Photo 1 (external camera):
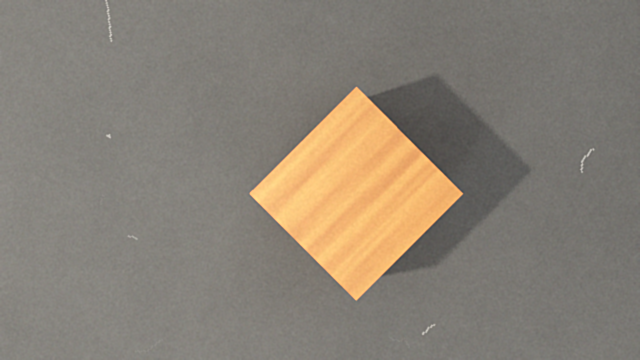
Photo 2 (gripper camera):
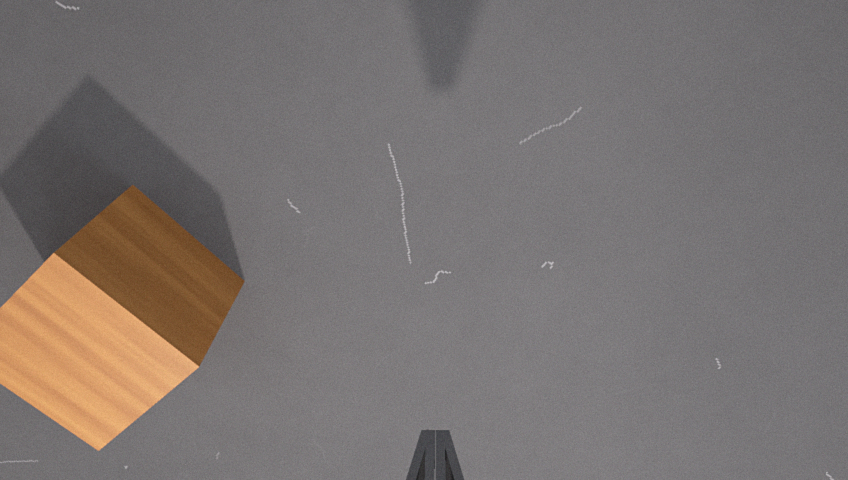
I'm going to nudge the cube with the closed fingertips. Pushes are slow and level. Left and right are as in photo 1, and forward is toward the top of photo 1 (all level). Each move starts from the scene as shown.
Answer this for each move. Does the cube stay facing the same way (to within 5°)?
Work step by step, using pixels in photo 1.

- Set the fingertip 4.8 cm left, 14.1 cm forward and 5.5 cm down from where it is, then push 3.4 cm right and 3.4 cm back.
Center of mass: [353, 192]
Path: [253, 93] to [349, 189]
The line of the push goes through the center of mass.
That leaves almost no lever to turn it.
Answer: Yes.

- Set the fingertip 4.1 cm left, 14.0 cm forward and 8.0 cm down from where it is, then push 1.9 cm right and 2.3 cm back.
Center of mass: [353, 192]
Path: [277, 102] to [326, 162]
The line of the push goes through the center of mass.
That leaves almost no lever to turn it.
Answer: Yes.
